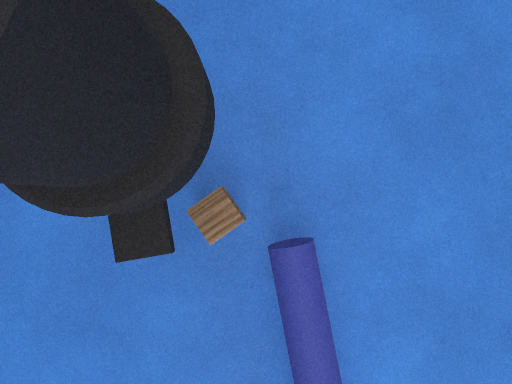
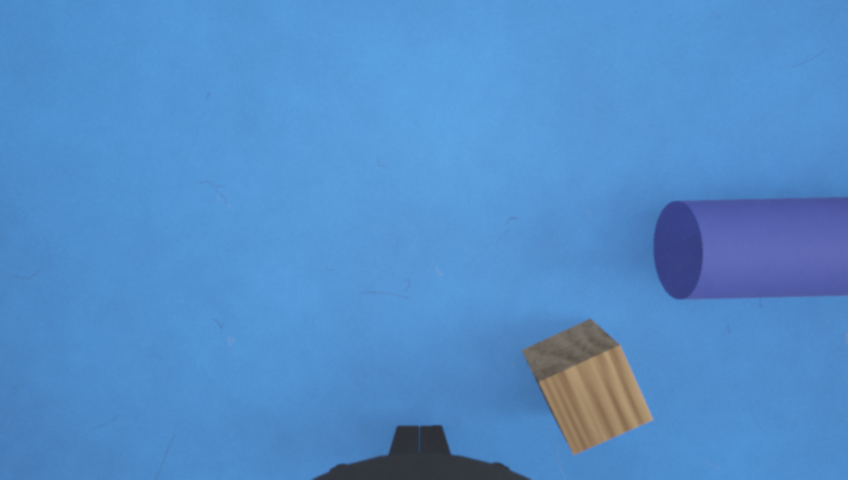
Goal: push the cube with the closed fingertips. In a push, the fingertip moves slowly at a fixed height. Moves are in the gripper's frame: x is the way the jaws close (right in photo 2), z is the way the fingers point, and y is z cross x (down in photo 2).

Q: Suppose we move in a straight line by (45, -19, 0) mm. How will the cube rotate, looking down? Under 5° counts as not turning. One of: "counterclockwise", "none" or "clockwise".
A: counterclockwise

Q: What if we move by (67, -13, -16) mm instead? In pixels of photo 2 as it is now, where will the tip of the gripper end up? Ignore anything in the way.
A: (657, 435)

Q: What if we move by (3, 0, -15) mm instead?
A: (431, 477)
